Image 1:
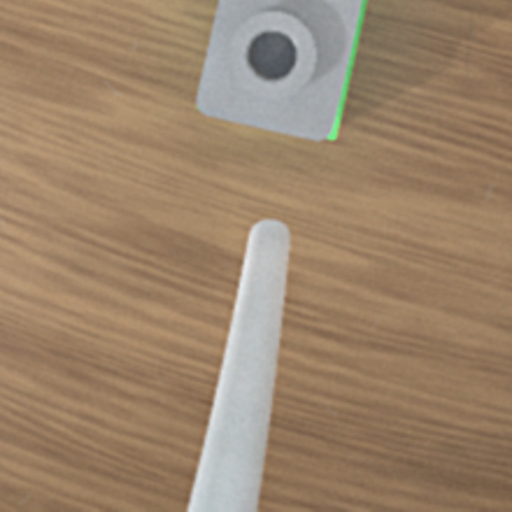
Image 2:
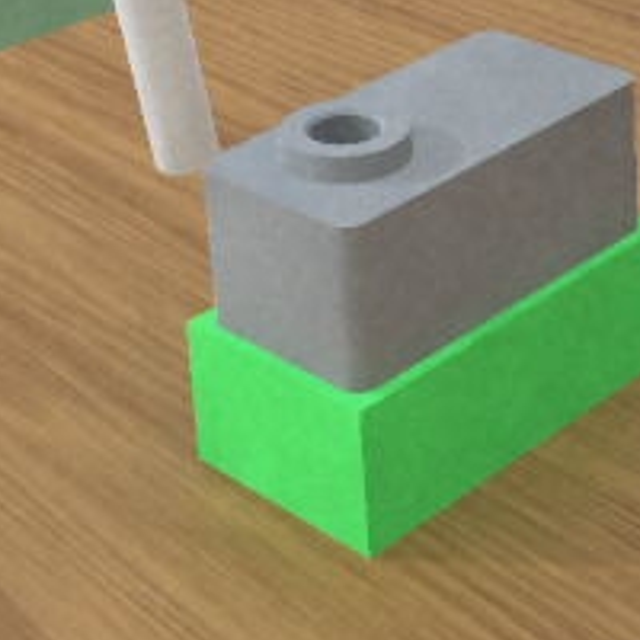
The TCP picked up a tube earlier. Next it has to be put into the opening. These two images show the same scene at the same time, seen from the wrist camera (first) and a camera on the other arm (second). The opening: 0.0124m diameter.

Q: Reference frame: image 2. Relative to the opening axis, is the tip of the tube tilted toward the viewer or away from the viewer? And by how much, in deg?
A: away, 10°

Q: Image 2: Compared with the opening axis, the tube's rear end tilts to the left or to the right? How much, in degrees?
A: left, 7°

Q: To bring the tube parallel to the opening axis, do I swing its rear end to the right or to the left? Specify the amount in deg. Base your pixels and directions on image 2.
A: right, 7°

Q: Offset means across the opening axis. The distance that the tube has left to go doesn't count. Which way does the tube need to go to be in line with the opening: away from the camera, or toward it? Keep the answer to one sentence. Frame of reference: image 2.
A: It needs to go away from the camera.
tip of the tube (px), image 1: (269, 237)
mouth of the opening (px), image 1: (272, 55)
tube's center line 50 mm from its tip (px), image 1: (252, 346)
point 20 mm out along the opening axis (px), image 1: (268, 58)
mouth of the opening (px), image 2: (344, 126)
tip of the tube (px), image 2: (187, 155)
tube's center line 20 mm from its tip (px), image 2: (160, 44)
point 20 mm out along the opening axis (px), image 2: (337, 16)
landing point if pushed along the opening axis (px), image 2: (195, 241)
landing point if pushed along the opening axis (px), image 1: (273, 224)

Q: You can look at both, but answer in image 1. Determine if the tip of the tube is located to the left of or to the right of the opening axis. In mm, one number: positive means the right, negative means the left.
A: 0.4
